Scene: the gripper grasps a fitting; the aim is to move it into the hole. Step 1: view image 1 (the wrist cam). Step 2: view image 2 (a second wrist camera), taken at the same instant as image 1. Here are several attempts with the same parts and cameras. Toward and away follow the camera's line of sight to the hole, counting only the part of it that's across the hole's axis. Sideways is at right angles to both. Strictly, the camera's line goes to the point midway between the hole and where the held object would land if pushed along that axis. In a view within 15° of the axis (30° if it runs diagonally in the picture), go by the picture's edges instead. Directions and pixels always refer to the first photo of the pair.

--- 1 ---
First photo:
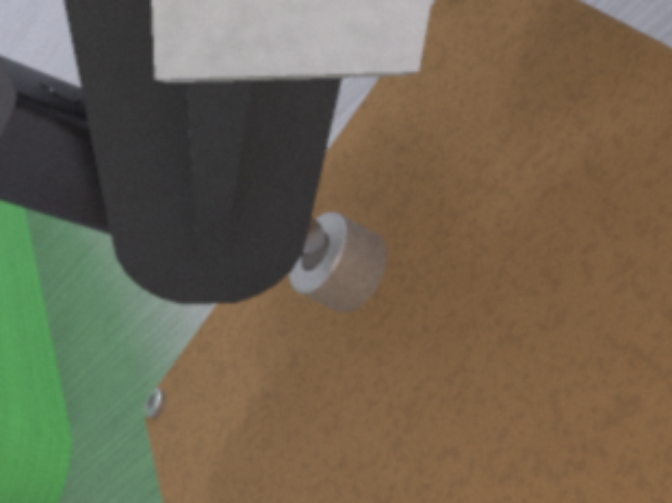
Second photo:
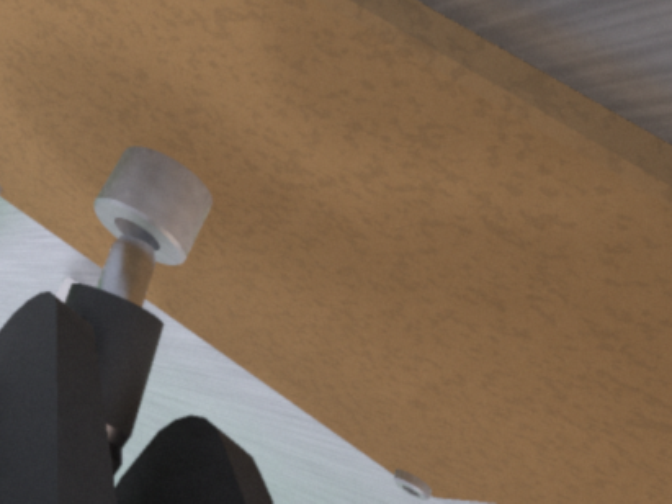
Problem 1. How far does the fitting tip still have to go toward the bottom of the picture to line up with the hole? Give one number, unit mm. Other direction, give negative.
1.5
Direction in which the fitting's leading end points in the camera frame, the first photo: [0.81, 0.26, 0.52]
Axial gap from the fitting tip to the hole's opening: 1.4 mm

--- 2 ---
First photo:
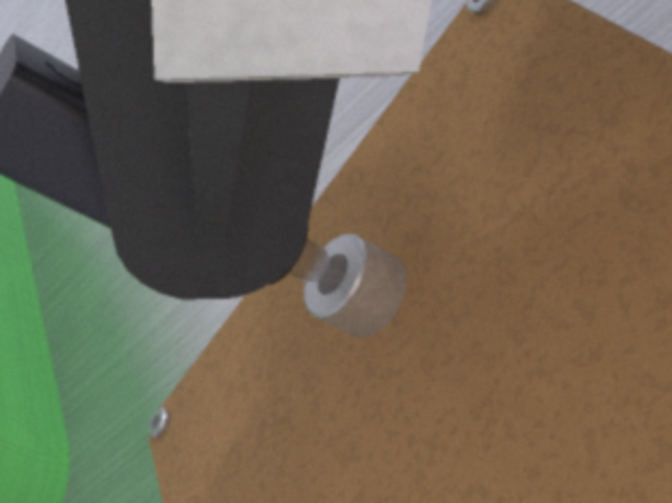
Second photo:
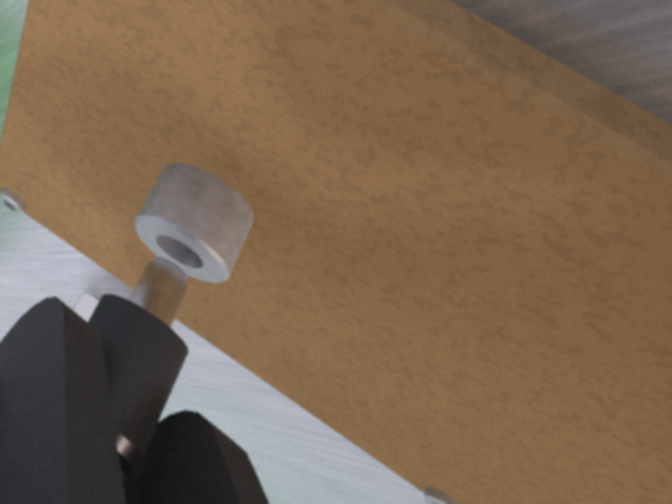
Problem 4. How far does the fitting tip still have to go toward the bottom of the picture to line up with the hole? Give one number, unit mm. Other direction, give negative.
0.0
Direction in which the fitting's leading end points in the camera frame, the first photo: [0.82, 0.40, 0.41]
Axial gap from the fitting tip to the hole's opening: 2.1 mm

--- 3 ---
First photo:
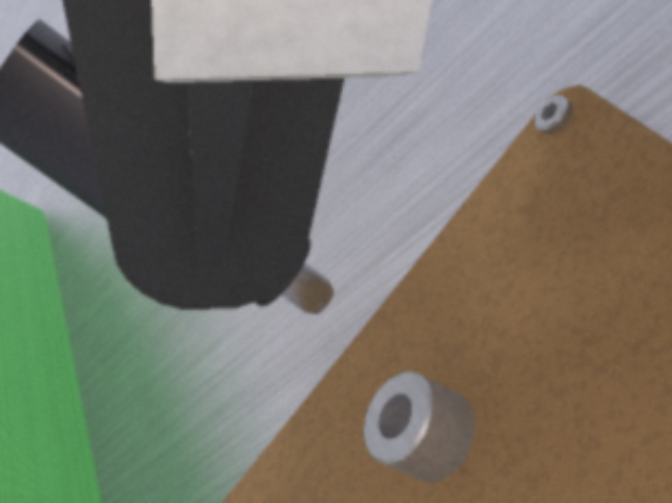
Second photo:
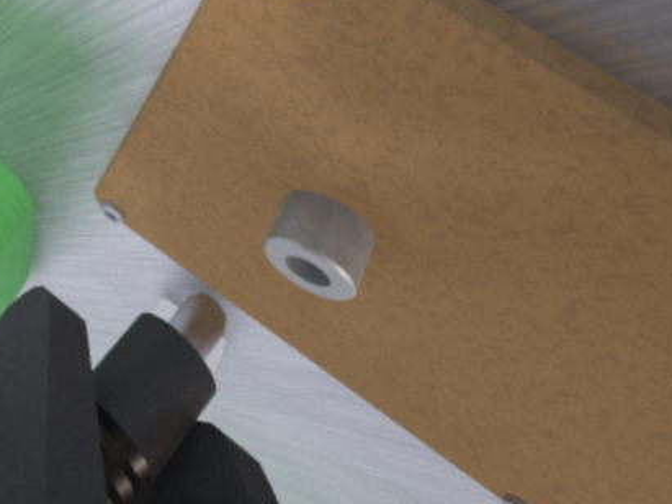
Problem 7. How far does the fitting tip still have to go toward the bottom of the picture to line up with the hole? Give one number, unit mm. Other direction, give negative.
9.5
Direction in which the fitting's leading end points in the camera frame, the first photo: [0.80, 0.57, 0.21]
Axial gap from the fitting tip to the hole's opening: 13.0 mm

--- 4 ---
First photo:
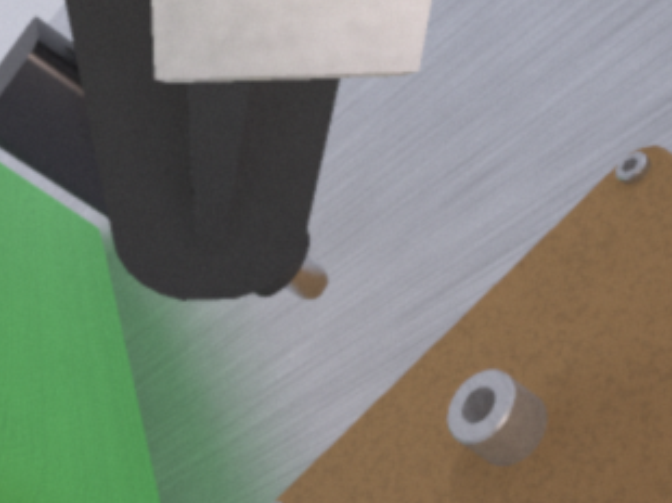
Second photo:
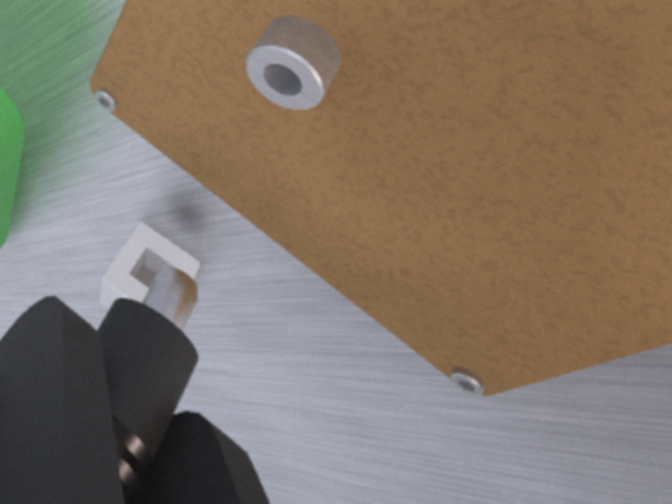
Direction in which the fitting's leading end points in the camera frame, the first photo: [0.77, 0.50, 0.40]
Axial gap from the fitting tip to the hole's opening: 35.4 mm

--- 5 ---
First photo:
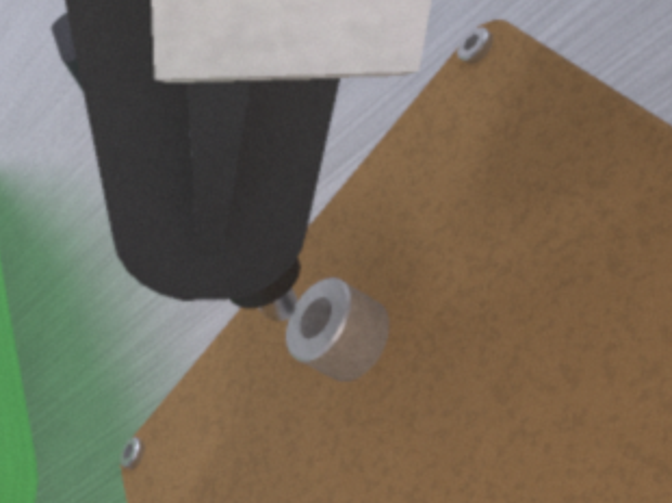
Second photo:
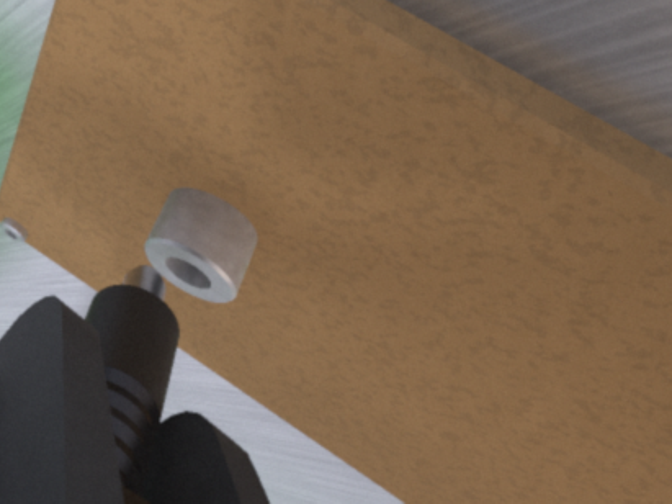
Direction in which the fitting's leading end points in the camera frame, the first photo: [0.44, 0.68, 0.58]
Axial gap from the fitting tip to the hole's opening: 2.4 mm

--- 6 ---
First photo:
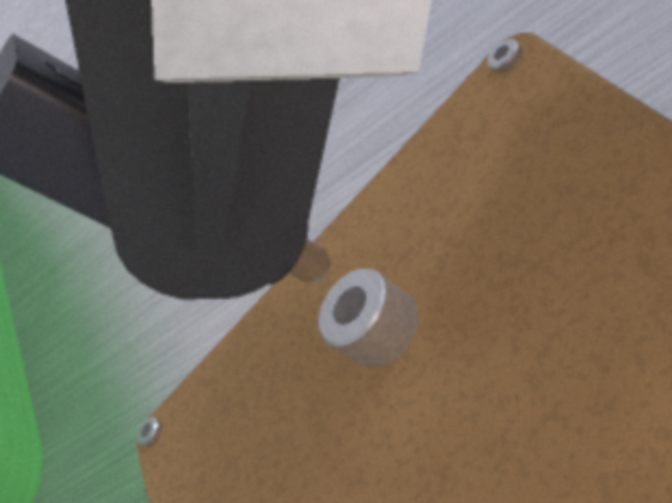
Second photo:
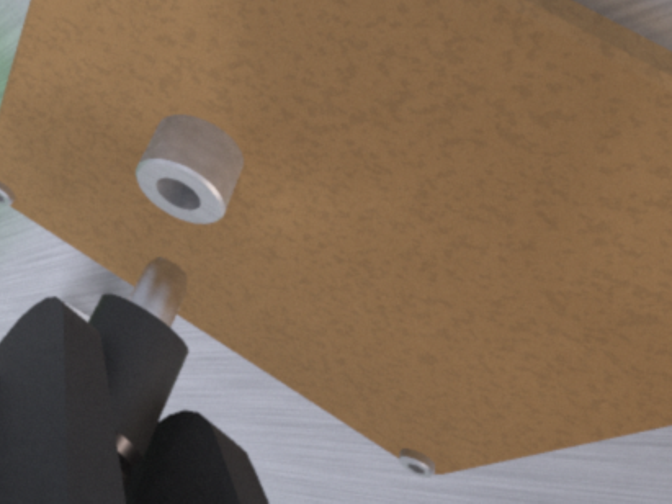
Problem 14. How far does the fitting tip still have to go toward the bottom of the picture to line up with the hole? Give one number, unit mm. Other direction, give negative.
2.1
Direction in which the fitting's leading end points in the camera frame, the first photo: [0.82, 0.40, 0.41]
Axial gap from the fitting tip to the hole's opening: 10.2 mm
